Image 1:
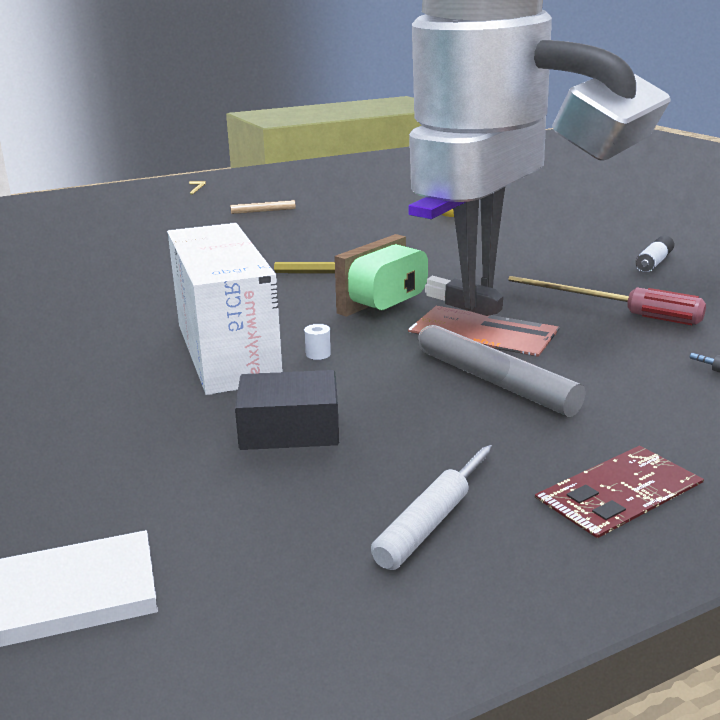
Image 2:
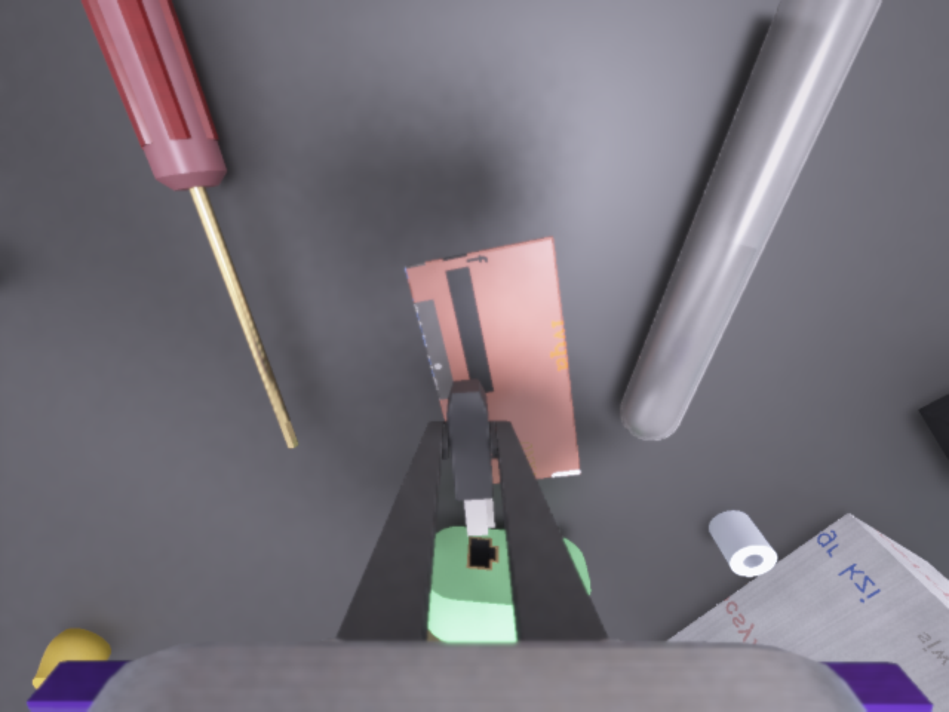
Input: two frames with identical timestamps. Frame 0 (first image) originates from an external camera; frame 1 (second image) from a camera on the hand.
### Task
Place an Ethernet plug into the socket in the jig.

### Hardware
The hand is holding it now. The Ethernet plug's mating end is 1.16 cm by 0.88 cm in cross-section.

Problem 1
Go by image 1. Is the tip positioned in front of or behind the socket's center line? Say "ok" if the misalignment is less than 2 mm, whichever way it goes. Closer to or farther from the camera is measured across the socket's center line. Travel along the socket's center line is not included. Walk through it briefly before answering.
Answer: Image 1: tip at [429, 285], socket at [410, 281]
Image 2: tip at [477, 523], socket at [479, 552]
Let g be the gap along the axis, d the offset away from image 1's camera, and s the offset downward in image 1
s ≈ -0.9 mm
In image 1 it looks 12.1 mm out along the axis: 0.81 g + 0.59 d = 12.1
In image 2 it looks -1.6 mm across the axis (right is positive): -0.92 d + 0.39 s = -1.6
Solving: g = 13.9 mm, d = 1.4 mm
Final answer: ok

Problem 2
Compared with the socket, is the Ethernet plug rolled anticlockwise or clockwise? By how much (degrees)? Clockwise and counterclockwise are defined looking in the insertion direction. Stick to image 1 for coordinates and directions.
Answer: anticlockwise, 3 degrees

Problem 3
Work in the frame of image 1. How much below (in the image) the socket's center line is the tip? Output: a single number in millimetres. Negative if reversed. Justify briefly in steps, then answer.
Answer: Tip at [429, 285], socket at [410, 281]
Gap along the axis ≈ 13.9 mm
Pushed straight in, it lands at [412, 280]
Its miss has a component of 1.3 px toward the top of the picture
Scale that way ≈ 1.54 px/mm
Offset = 1.3 / 1.54 = 0.8 mm
Final answer: -0.8

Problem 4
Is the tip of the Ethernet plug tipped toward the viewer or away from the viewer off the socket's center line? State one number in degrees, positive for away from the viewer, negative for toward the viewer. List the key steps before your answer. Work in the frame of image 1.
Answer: If it were straight, the Ethernet plug would be seen about 55° from end-on
It's seen about 63° from end-on
Its rear end leans 63 - 55 = 8° away from the viewer, so its tip points toward the viewer
Final answer: -8
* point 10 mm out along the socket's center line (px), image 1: [422, 285]
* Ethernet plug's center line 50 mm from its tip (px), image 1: [499, 304]
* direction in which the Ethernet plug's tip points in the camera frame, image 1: [-0.82, -0.28, 0.50]
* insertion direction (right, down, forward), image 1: [-0.74, -0.28, 0.61]
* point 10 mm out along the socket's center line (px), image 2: [481, 531]
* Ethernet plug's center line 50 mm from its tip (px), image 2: [465, 387]
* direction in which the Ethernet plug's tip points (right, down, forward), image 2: [0.08, 0.93, 0.37]
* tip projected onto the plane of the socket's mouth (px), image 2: [475, 552]

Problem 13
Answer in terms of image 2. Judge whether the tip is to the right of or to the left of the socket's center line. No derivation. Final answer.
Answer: left
